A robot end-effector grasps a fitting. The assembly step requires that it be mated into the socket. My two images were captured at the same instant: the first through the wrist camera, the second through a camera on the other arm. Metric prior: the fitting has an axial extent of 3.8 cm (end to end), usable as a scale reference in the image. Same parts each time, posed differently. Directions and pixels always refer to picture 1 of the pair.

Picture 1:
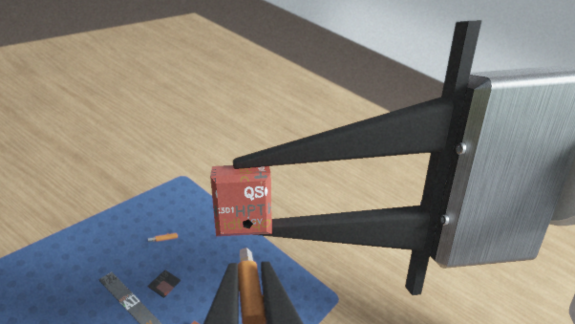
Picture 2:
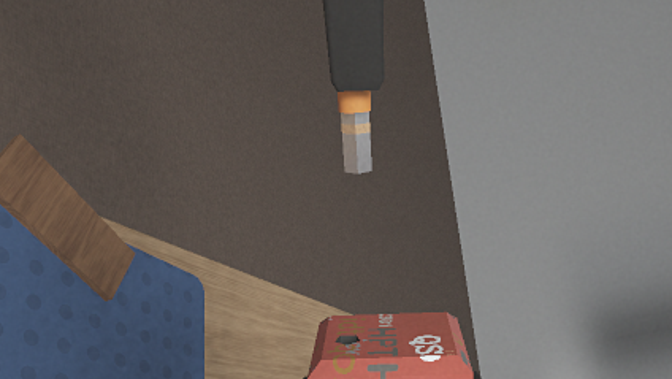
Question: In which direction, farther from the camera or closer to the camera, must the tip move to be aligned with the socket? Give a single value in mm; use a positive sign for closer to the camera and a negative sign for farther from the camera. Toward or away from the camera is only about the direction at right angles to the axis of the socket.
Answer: -3.6

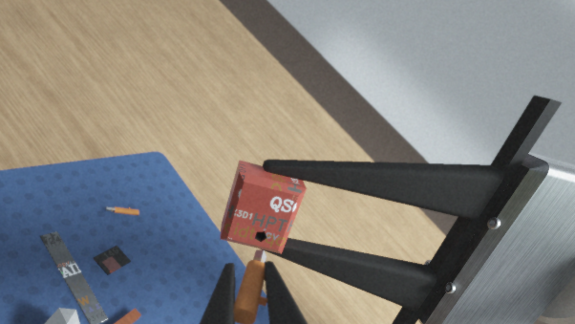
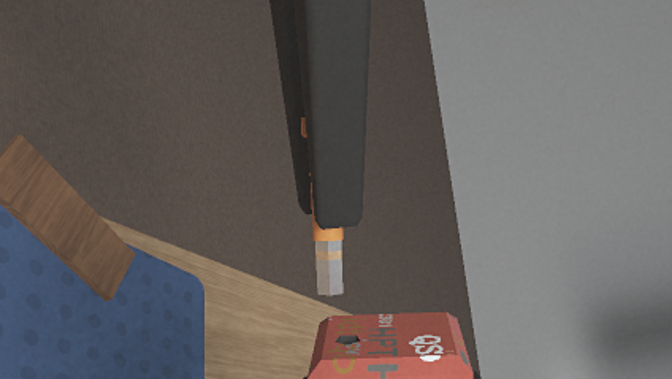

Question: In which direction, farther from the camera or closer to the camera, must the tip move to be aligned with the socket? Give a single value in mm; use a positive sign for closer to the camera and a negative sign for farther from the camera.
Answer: 2.4

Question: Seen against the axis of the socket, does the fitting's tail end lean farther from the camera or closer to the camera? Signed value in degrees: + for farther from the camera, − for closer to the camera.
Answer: -5

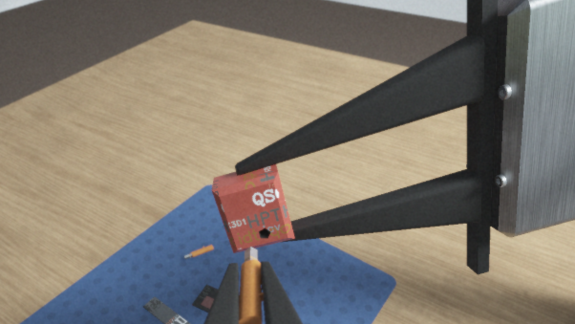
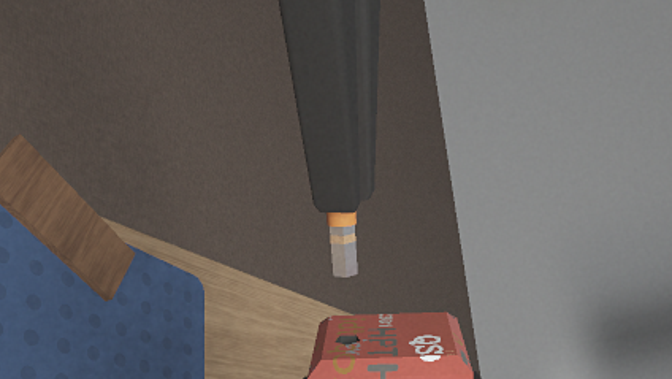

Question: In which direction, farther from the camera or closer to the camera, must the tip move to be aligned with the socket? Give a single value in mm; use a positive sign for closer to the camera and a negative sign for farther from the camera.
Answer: 1.2

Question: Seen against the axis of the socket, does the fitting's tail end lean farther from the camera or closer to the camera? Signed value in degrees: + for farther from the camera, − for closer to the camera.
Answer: 1

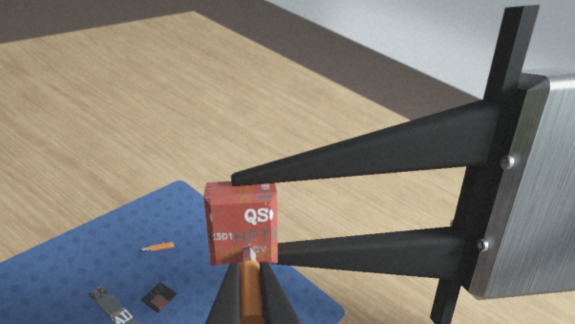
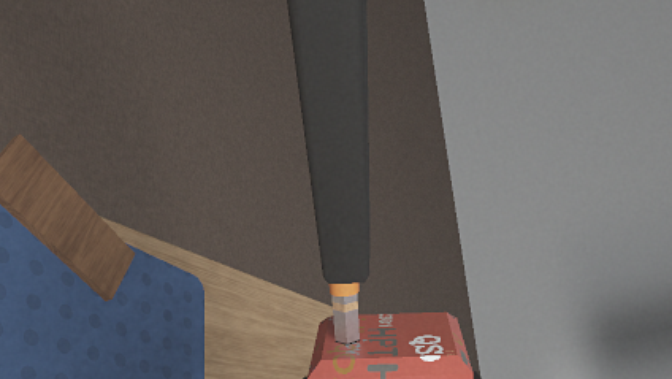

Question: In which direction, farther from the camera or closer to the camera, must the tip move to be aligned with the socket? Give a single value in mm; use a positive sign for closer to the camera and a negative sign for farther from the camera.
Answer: 0.0

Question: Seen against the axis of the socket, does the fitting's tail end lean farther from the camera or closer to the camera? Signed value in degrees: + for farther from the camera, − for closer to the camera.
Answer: 0
